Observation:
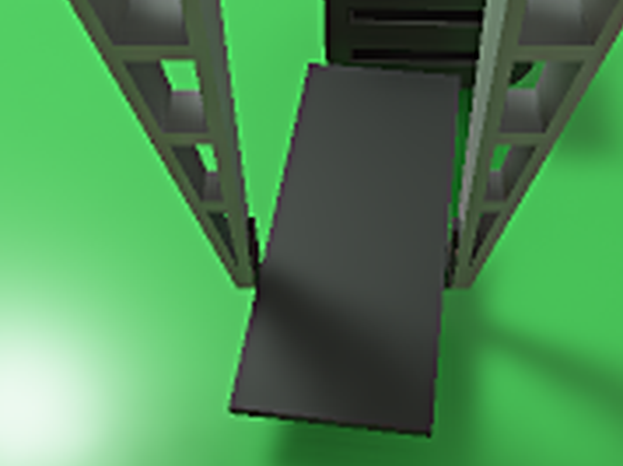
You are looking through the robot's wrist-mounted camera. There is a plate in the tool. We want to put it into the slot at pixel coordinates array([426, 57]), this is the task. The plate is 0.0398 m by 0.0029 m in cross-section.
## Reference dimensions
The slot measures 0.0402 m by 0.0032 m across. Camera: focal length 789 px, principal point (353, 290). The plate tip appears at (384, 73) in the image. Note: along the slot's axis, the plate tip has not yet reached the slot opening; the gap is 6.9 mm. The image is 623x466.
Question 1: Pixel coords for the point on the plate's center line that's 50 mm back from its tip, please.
(360, 223)
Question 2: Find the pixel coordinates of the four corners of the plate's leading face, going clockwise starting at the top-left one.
(308, 62), (460, 75), (459, 83), (309, 70)
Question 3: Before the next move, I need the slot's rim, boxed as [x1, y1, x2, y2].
[350, 50, 502, 64]
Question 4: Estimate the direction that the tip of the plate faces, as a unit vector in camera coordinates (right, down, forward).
[0.13, -0.83, 0.54]
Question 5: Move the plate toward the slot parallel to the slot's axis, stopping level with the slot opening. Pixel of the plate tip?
(384, 56)
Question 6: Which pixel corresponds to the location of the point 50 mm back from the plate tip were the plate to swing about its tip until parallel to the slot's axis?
(380, 217)
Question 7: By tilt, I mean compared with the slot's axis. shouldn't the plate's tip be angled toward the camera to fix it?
no
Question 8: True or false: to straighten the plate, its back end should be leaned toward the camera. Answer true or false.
true
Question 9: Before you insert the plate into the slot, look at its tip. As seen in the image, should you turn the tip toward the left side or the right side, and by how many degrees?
The left side, 5 degrees
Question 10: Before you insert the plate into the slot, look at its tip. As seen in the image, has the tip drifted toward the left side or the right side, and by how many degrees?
The right side, 5 degrees
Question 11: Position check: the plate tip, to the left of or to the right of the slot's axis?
left
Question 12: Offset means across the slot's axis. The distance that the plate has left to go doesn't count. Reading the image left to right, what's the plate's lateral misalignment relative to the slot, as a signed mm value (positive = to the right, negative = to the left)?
-11.1 mm
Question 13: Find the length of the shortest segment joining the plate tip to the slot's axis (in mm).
11.1 mm
